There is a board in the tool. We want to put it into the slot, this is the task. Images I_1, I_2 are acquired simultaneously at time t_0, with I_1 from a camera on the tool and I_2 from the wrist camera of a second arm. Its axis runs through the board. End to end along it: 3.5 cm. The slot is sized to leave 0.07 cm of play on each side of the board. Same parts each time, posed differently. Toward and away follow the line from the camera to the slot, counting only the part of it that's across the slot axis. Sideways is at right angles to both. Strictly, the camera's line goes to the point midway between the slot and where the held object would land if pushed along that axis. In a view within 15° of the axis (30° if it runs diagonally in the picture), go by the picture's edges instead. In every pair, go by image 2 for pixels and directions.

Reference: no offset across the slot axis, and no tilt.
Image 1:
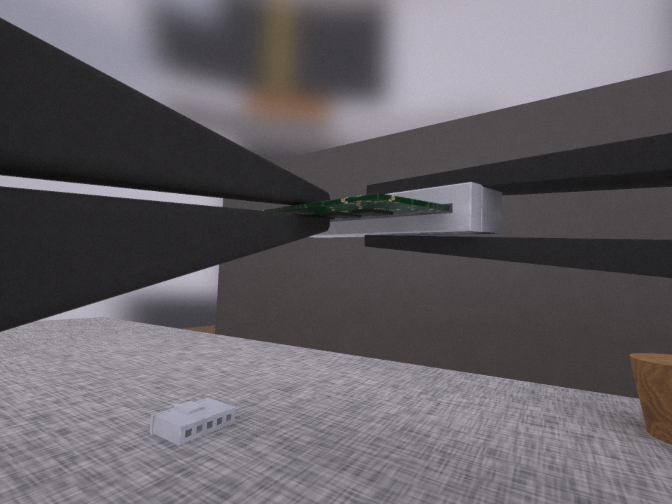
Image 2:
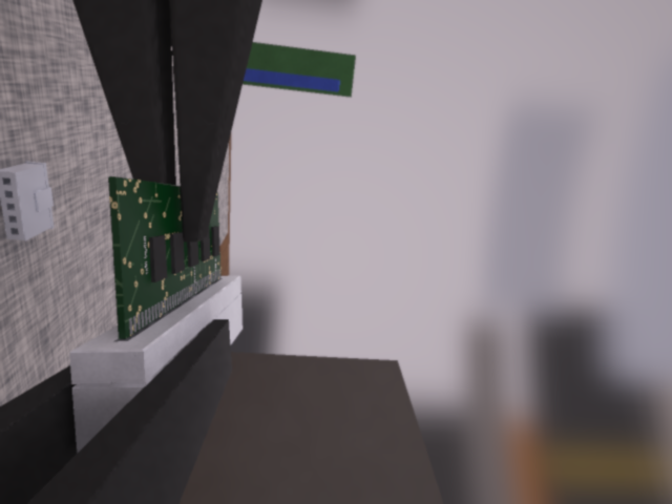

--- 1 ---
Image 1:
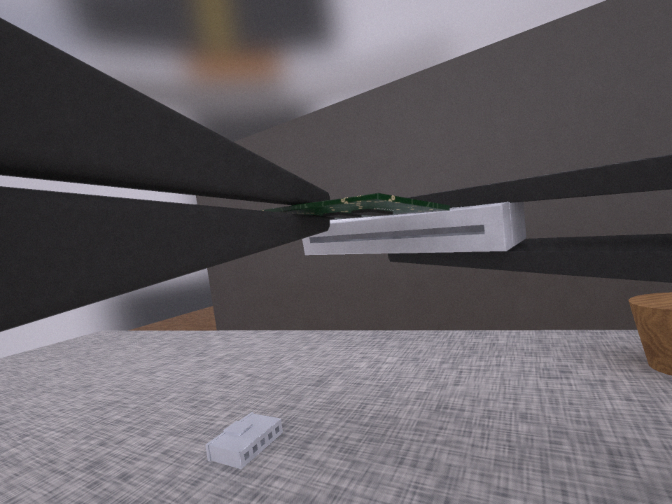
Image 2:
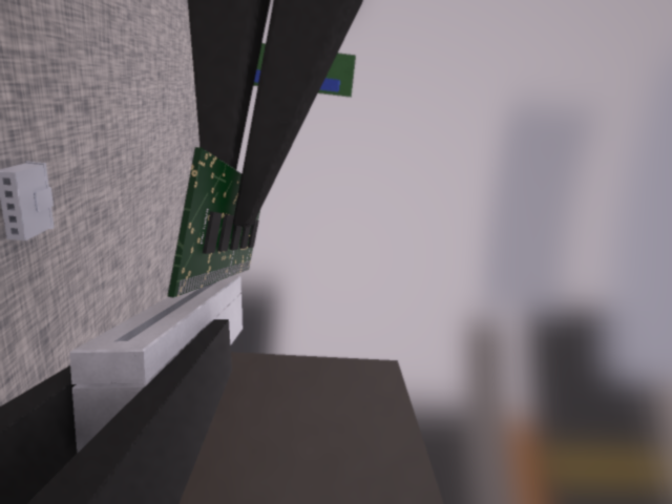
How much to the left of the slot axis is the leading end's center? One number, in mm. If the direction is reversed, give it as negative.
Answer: -10.8

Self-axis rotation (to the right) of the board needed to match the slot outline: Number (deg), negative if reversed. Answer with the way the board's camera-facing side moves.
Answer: 2
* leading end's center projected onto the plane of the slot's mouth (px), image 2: [220, 295]
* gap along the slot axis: 5.4 mm

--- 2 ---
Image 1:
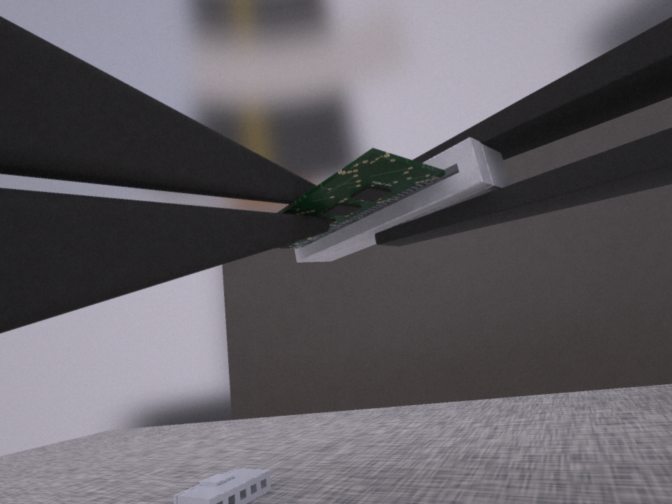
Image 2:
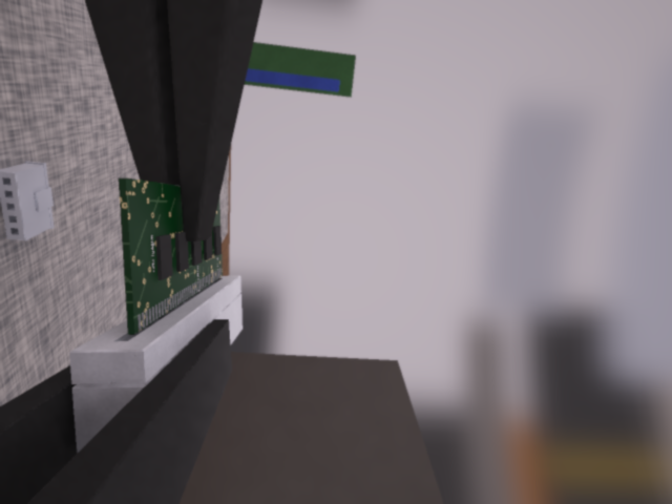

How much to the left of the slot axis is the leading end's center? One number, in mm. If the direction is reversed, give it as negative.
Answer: -1.2

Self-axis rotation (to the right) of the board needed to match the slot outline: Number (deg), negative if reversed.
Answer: 0
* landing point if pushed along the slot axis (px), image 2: [189, 297]
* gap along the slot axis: 0.1 mm
